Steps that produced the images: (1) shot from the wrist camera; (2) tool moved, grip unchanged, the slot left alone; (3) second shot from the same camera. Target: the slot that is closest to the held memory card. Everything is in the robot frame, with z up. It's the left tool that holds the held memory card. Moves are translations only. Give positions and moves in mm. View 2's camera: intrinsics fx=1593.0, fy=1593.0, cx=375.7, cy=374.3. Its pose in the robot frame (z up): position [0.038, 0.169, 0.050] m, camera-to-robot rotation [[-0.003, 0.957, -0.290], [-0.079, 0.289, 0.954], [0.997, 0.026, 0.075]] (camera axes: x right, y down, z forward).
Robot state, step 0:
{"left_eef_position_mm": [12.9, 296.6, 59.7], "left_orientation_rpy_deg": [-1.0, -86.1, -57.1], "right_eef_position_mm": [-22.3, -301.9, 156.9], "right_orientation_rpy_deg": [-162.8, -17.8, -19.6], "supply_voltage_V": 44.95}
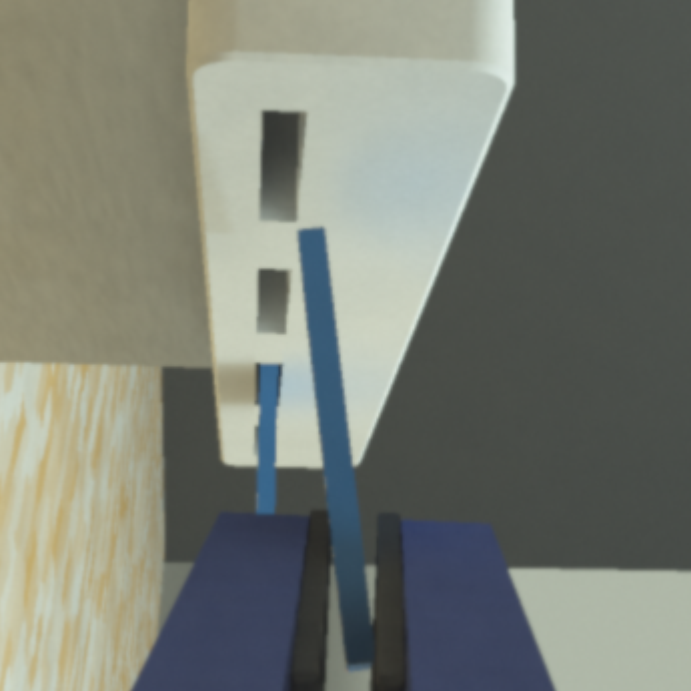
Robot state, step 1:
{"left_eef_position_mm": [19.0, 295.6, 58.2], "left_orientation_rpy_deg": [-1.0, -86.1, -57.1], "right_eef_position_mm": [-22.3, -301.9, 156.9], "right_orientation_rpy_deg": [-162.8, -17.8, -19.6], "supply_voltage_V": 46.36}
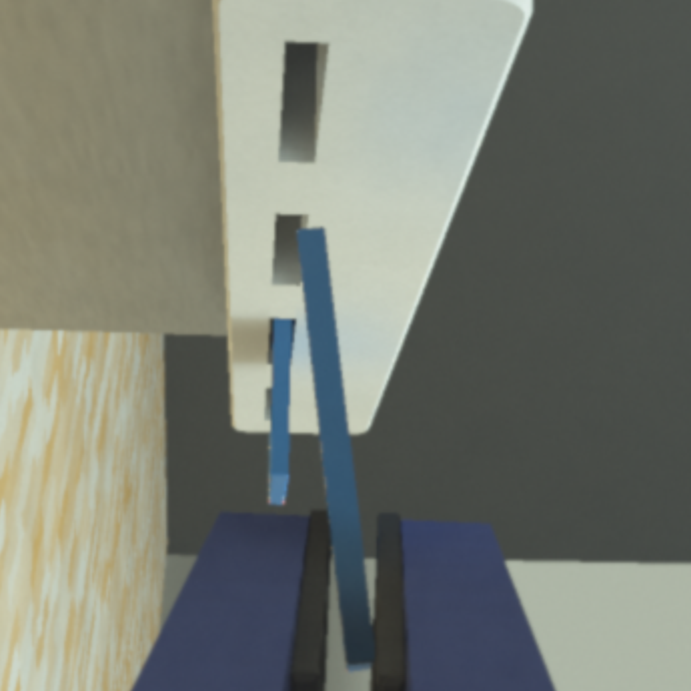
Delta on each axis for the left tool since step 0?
[6.1, -1.0, -1.5]

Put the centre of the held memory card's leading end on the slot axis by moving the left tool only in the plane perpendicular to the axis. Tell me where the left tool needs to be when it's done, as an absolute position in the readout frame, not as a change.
[19.2, 292.1, 56.8]

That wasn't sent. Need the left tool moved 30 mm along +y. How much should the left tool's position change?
[0.0, 30.0, 0.0]
